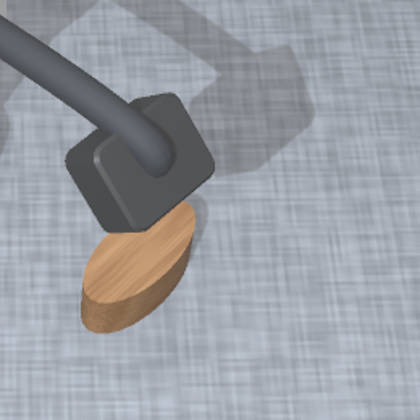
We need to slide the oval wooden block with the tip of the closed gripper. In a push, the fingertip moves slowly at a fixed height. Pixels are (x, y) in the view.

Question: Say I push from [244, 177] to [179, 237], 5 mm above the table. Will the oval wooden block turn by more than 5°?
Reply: No
